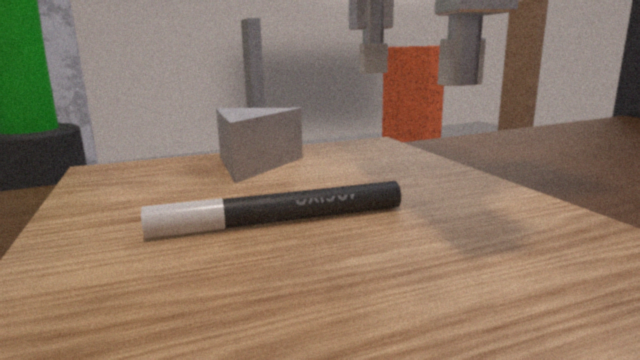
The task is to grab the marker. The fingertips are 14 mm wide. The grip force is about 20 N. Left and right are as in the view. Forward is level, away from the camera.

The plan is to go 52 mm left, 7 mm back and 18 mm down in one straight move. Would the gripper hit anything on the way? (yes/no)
no
